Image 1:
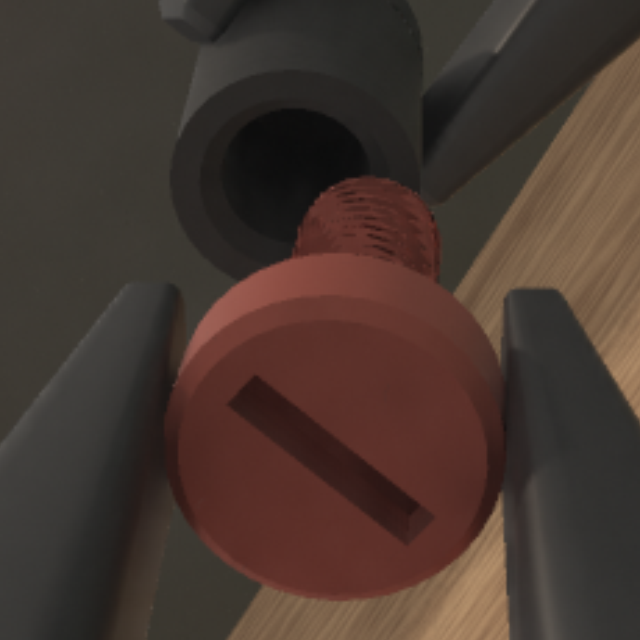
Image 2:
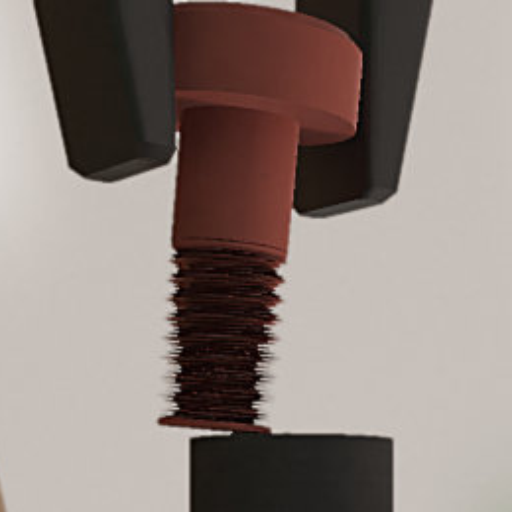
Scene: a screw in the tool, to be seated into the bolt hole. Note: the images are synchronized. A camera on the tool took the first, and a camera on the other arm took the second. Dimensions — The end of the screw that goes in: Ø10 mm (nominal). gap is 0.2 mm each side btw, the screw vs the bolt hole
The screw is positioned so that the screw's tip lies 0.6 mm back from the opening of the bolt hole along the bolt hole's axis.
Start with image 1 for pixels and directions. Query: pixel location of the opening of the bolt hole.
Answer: [295, 185]
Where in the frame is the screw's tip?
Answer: [370, 241]
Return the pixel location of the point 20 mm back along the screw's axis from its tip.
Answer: [348, 365]
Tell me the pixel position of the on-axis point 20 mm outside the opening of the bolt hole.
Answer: [275, 333]
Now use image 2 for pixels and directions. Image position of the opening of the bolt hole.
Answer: [291, 438]
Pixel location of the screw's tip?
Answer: [214, 431]
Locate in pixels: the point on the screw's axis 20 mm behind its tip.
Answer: [234, 186]
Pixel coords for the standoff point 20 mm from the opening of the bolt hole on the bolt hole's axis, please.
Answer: [290, 197]
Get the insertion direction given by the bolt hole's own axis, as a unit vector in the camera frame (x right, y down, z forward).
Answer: [0.00, 1.00, 0.04]
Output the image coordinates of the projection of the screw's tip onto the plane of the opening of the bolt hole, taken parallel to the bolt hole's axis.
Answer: [214, 438]
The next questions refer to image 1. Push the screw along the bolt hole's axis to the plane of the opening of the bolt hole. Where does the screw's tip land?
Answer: [370, 236]
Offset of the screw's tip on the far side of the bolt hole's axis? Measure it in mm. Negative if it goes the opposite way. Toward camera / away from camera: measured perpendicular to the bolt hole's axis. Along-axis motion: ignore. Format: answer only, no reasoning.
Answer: 3.3
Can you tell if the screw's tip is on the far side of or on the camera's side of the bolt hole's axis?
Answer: Far side
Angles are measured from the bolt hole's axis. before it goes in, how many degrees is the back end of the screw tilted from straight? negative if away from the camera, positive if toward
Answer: +5°
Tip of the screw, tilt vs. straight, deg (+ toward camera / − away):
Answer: -5°
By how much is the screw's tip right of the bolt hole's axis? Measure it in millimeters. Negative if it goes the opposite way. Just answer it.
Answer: 5.5
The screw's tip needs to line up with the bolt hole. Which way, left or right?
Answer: Left
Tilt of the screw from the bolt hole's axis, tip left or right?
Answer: Right
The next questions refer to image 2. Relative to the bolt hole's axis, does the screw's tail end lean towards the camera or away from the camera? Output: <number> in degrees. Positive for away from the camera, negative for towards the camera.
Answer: -3
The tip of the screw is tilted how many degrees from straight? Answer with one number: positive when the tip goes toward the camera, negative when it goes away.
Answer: -3°
